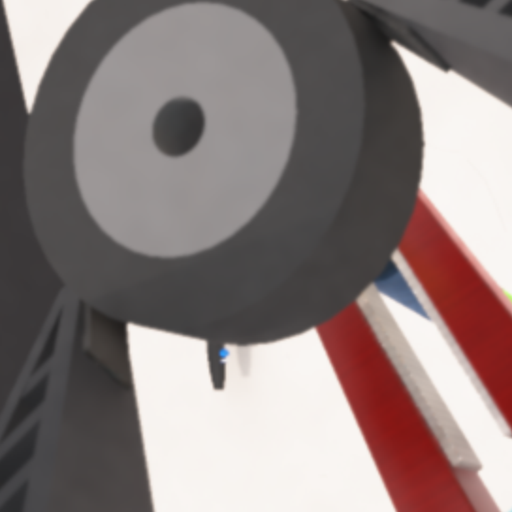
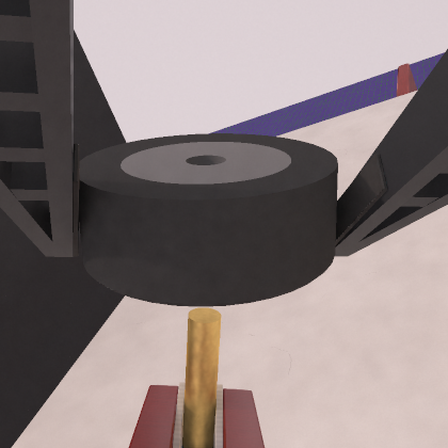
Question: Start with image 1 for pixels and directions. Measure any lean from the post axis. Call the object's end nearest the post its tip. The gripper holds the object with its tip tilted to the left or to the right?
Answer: The tip is tilted to the right.

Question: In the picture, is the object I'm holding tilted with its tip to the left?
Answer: No

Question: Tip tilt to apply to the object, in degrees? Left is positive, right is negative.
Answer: +4°

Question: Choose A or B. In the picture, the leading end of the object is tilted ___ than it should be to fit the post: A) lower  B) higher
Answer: B

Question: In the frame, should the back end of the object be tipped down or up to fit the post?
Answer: up
